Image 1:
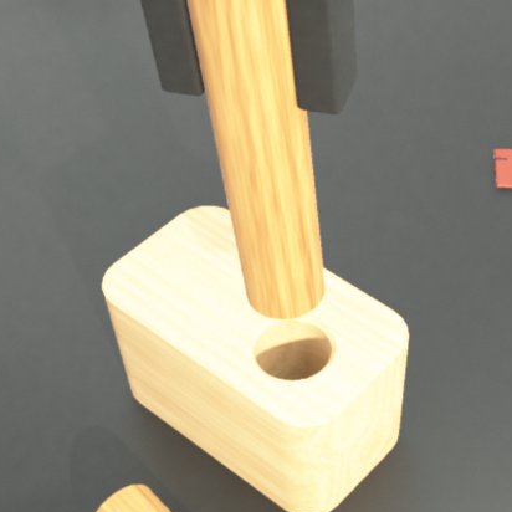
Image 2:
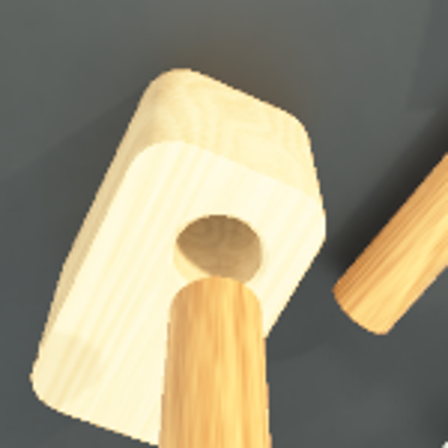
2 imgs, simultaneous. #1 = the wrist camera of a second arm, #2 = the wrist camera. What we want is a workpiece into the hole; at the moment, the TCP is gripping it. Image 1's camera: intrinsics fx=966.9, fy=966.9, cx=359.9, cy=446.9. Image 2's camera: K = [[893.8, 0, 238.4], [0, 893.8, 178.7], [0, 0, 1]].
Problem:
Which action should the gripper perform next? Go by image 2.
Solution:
Swing the workpiece's tail end 4° toward the camera, pivoting on its leading end. Move the workpiece 1 mm toward the camera. Then push it straight in.
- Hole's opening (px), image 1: (292, 346)
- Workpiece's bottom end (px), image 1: (285, 290)
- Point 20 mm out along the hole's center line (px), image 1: (289, 280)
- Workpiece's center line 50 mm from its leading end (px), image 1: (251, 64)
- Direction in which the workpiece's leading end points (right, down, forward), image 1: [0.04, 0.57, 0.82]
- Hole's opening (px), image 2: (217, 257)
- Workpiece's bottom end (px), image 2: (215, 314)
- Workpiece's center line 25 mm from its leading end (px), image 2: (214, 425)
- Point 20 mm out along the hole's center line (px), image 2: (217, 321)
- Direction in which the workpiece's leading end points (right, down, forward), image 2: [-0.01, -0.51, 0.86]
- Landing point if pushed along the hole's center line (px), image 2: (216, 261)
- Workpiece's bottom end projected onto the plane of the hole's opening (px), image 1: (288, 344)
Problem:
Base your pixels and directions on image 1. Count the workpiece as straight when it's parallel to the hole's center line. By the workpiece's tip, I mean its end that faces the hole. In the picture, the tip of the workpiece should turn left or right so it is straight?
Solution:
left
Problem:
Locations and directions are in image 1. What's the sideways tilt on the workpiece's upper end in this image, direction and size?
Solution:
Left, 4°
